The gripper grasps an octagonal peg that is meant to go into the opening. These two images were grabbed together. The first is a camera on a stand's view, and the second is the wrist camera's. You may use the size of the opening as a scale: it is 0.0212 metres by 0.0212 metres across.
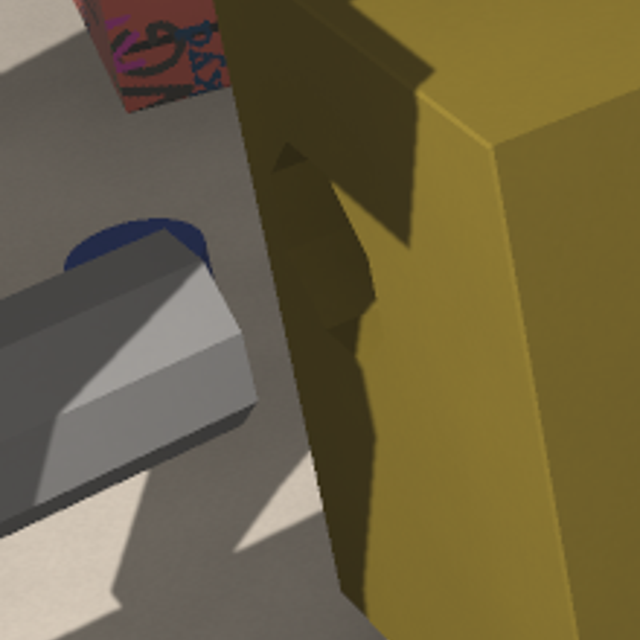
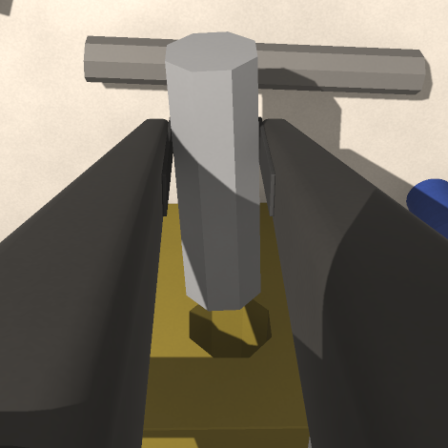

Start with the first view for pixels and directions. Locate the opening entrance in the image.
[326, 254]
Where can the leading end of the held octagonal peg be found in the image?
[203, 327]
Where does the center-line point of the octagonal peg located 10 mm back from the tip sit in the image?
[105, 371]
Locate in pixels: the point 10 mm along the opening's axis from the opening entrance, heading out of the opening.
[230, 293]
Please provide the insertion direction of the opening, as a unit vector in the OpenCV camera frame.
[0.82, -0.34, 0.47]
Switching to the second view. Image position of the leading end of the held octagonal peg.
[223, 282]
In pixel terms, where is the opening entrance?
[229, 323]
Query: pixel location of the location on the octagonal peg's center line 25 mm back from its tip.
[219, 204]
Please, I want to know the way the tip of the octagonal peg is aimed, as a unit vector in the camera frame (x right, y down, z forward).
[0.05, 0.86, 0.50]
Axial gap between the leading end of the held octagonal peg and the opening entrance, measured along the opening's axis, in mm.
13.8 mm
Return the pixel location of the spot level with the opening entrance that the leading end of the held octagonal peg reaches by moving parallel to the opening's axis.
[222, 320]
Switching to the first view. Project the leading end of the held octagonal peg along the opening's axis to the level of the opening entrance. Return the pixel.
[337, 273]
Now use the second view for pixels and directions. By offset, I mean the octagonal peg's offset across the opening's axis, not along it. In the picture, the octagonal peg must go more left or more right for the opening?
More right
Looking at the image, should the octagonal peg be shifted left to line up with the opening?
No
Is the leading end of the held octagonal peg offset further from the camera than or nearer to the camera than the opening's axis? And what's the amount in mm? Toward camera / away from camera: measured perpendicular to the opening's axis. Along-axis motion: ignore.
1.1 mm further
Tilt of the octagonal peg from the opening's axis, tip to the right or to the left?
right
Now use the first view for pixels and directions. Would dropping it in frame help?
No
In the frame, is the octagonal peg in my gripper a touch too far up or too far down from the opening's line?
down
